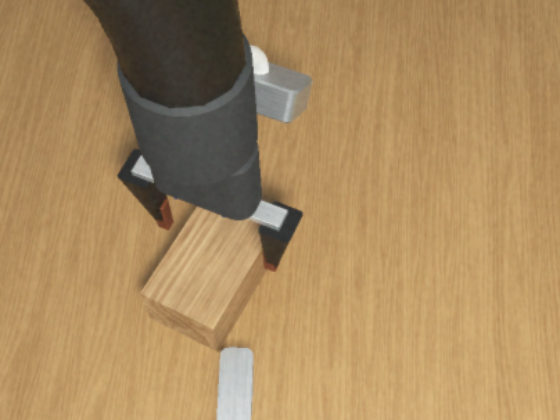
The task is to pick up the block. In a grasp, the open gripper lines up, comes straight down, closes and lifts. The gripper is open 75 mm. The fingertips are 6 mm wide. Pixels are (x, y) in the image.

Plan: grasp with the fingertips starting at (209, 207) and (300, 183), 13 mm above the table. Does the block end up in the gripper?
No.
